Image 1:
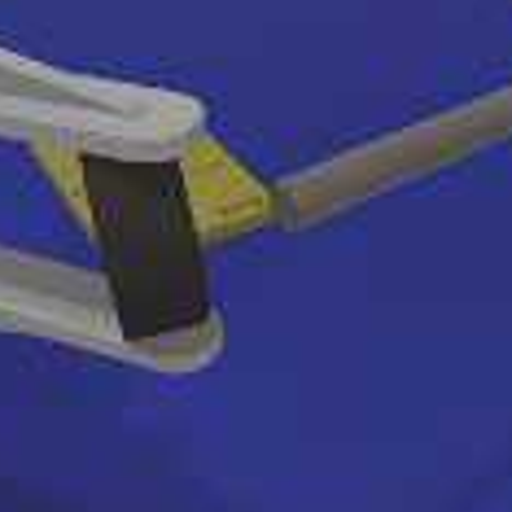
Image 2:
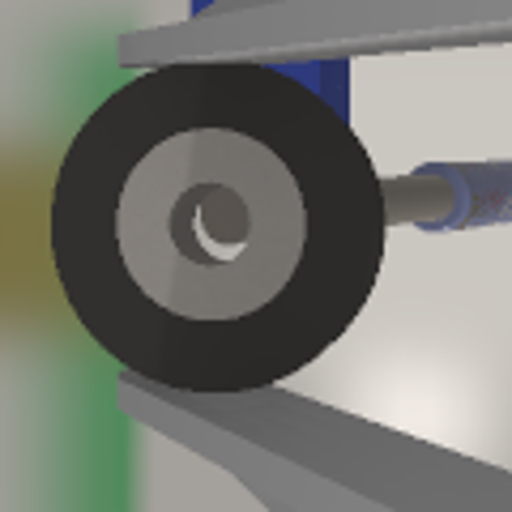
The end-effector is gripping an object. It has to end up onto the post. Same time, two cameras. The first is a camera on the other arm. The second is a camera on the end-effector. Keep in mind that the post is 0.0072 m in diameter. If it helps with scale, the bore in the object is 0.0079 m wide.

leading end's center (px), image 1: (184, 211)
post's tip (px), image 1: (282, 207)
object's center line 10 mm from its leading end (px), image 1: (113, 228)
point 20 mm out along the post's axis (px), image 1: (157, 262)
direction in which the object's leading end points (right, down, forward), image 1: [0.97, -0.24, 0.07]
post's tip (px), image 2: (226, 213)
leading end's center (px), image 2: (231, 223)
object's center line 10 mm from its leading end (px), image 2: (213, 223)
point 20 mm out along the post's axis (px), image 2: (124, 222)
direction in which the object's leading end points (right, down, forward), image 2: [0.25, 0.07, 0.97]
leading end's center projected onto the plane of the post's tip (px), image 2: (284, 218)
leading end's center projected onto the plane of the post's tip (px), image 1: (252, 183)
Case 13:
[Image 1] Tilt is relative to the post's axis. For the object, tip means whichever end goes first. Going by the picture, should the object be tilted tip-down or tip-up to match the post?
tip-up
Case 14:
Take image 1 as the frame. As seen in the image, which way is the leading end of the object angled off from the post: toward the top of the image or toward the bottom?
bottom
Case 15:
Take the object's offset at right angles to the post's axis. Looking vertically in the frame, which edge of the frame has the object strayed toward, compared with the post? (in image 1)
The top edge
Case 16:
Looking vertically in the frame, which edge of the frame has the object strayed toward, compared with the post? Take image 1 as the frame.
The top edge
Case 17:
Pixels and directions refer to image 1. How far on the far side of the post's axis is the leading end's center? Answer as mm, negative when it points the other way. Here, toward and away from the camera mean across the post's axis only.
6
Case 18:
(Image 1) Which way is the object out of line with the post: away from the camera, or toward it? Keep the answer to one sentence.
It is out of line away from the camera.
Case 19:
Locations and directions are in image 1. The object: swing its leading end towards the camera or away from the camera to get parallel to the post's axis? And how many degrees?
18.5 deg away
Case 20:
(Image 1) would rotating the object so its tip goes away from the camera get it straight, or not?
yes
